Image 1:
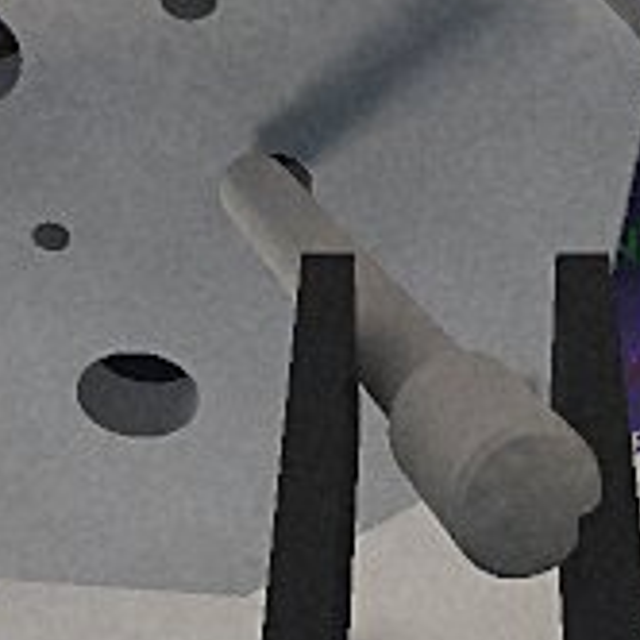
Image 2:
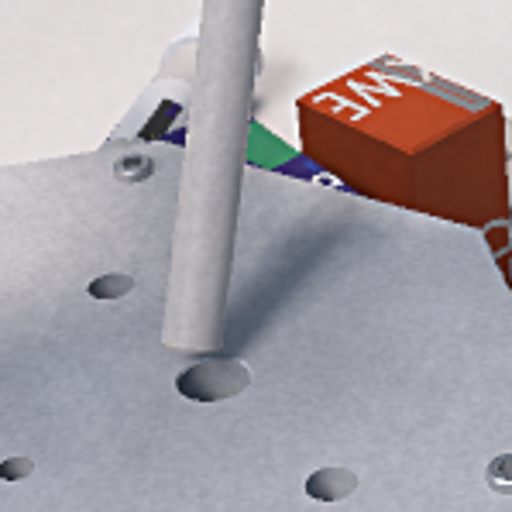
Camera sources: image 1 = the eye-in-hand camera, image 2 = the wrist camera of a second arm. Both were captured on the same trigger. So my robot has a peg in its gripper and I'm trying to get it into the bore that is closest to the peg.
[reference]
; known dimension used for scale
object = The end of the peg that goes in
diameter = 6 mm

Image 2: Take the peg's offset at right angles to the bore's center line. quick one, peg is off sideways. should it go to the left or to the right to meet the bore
to the right
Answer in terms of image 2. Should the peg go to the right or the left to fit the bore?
It should go to the right.
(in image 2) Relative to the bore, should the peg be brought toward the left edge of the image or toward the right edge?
It should be brought toward the right edge.
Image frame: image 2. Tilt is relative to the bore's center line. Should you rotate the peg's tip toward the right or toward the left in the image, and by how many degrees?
Toward the right, 14.5°
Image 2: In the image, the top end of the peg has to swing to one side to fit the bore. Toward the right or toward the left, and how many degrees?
Toward the left, 14.5°
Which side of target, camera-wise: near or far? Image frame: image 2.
Far.
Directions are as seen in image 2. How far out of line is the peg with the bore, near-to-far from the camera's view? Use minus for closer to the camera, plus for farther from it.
+2 mm
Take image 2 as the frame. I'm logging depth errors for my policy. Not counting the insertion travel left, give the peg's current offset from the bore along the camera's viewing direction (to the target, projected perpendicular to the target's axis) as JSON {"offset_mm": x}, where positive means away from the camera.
{"offset_mm": 2}
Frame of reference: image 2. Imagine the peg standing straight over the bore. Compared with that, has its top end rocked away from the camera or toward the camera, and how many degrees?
Away from the camera, 28.5 degrees.
